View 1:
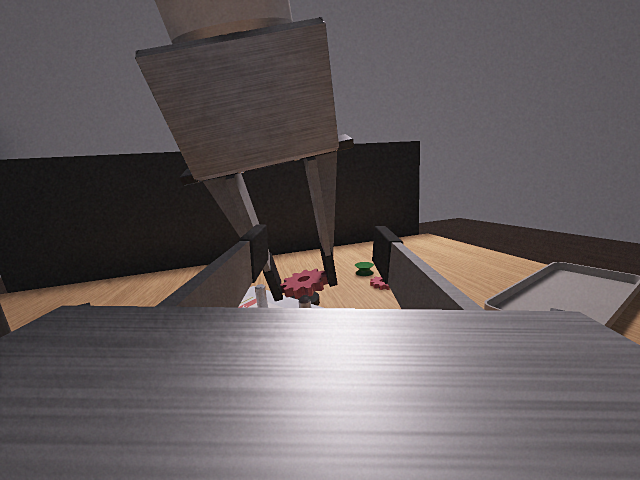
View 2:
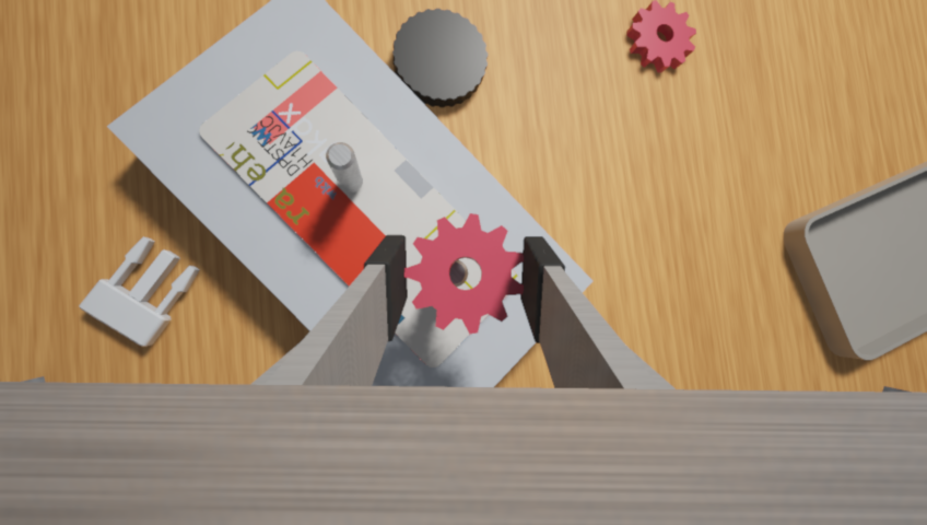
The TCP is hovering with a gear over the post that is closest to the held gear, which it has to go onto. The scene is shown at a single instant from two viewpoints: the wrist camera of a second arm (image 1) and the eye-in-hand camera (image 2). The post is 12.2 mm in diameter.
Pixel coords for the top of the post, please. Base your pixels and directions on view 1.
(304, 299)

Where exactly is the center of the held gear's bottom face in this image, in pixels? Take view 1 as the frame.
(305, 286)

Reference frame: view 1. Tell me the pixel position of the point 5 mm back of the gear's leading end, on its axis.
(304, 281)

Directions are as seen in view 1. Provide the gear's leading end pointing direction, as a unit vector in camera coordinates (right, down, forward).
[0.22, 0.94, 0.25]

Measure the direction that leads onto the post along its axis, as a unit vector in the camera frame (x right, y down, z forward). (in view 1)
[0.08, 0.97, 0.23]

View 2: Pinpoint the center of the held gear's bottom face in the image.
(465, 274)

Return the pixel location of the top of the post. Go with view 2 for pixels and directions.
(454, 272)

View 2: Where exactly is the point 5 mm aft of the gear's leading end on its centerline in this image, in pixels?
(465, 273)

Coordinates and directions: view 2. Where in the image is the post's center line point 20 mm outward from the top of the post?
(461, 269)

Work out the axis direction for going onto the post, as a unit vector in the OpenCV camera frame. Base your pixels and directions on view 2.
[-0.14, 0.09, 0.99]

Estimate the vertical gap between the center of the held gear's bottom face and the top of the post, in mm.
14.1

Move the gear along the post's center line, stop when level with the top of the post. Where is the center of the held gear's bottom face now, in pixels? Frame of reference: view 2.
(460, 276)

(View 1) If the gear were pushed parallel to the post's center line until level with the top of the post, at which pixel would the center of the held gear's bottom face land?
(306, 299)

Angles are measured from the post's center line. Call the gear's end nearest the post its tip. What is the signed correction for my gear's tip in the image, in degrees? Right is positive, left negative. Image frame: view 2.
-8°

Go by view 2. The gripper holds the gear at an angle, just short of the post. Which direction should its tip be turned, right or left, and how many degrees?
Left, 8 degrees

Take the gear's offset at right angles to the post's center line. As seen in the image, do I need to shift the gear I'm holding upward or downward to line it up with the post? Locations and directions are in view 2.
upward

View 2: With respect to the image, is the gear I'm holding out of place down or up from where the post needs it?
down

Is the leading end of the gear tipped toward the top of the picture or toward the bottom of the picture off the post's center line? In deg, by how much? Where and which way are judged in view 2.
1° up

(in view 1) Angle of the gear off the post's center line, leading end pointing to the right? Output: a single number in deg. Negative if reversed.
8
